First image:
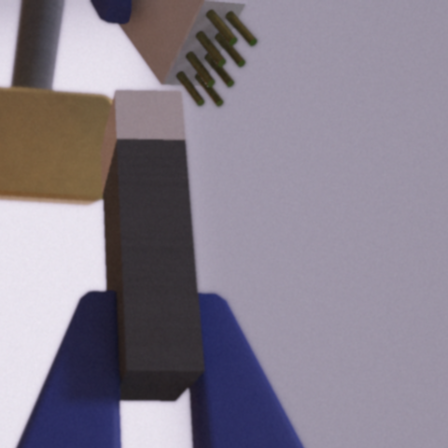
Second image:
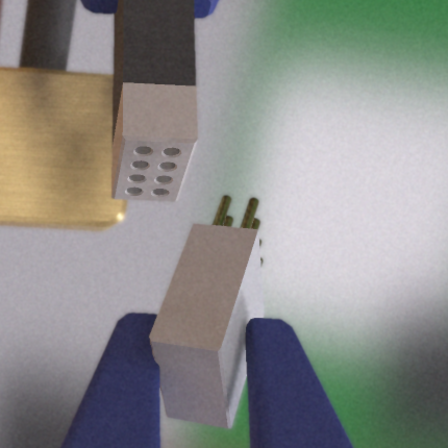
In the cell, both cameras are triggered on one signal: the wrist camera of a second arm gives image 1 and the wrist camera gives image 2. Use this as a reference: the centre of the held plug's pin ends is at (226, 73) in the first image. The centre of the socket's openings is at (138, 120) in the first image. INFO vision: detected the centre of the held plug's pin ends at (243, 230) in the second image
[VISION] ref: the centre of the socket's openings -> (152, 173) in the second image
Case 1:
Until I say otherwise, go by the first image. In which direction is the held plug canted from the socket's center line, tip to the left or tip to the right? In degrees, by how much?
right, 23 degrees
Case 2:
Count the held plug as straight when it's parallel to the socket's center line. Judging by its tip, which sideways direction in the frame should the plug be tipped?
Left
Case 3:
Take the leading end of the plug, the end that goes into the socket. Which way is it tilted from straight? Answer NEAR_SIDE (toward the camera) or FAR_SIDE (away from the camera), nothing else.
NEAR_SIDE
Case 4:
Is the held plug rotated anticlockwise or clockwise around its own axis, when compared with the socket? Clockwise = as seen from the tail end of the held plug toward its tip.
anticlockwise
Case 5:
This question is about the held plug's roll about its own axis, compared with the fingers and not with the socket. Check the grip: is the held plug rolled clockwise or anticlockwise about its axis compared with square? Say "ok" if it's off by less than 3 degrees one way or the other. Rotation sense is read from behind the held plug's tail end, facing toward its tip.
anticlockwise
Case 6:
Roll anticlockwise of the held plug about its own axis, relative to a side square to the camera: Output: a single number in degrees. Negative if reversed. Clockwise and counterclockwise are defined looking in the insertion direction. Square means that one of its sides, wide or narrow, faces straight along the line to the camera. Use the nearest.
-34
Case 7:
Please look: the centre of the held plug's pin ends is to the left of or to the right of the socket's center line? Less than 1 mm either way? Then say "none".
right
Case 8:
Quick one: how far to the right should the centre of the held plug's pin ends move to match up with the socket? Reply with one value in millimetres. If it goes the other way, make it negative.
-12.9
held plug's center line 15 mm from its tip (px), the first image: (180, 15)
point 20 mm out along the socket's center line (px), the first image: (132, 9)
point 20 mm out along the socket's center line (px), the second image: (153, 318)
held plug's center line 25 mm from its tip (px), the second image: (193, 380)
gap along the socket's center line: 5.8 mm
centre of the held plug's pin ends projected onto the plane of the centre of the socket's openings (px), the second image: (241, 190)
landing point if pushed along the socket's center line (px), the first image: (230, 108)
